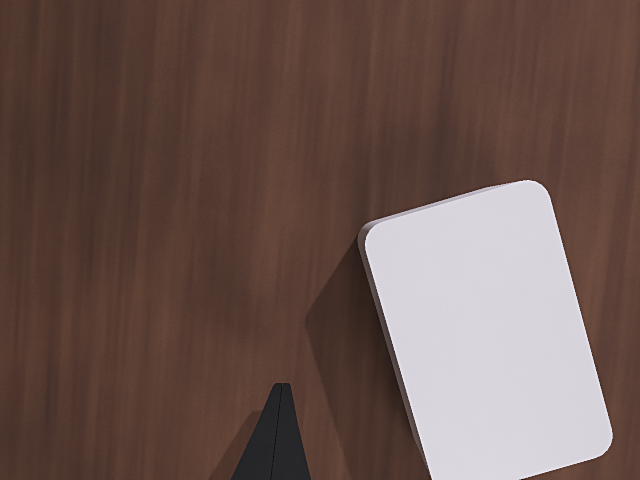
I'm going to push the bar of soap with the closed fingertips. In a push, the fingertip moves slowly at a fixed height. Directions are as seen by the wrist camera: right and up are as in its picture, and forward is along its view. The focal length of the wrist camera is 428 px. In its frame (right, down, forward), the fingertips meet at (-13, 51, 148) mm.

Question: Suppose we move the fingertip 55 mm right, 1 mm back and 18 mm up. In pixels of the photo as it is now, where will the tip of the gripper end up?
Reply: (443, 335)

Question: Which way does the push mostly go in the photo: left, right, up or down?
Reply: right

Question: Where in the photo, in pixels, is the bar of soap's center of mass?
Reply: (474, 330)

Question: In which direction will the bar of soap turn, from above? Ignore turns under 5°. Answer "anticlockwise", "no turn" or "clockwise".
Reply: no turn
